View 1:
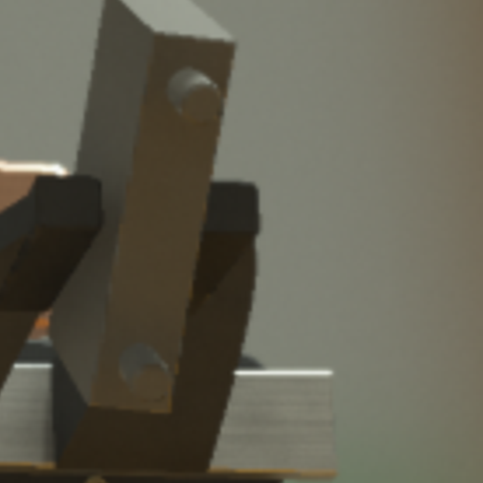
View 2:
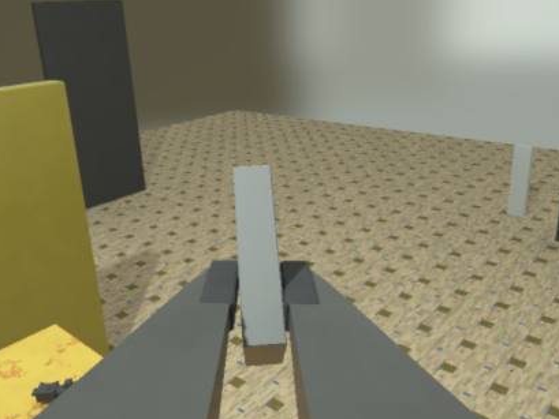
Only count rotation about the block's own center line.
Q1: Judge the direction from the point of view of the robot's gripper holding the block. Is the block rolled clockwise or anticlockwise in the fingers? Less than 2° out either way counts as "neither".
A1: Anticlockwise
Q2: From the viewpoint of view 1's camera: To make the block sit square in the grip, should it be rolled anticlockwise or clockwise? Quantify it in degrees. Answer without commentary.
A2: Anticlockwise, 4.6°
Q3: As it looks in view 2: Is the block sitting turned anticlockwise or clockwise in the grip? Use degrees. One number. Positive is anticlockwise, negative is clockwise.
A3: 4.6
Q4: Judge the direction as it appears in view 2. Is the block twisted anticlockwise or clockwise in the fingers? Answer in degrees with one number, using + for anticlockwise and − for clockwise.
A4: 4.6
